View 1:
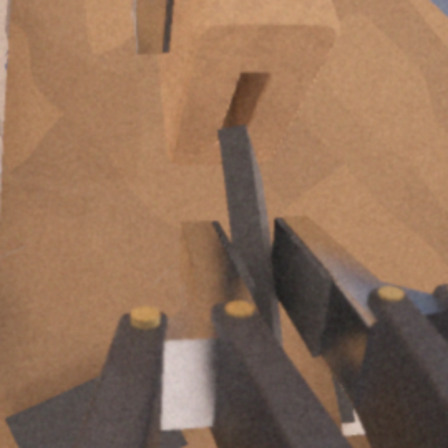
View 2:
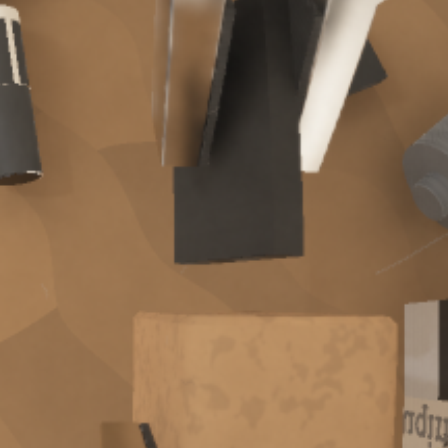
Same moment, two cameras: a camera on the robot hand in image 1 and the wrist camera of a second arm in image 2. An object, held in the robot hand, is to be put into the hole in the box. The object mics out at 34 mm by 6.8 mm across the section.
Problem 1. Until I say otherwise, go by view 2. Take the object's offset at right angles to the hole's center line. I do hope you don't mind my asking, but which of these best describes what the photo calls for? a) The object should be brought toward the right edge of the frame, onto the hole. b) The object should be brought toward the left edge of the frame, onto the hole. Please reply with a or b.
a

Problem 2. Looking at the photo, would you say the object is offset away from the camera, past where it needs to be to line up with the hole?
Yes

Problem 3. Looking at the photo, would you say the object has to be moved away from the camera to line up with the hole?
No
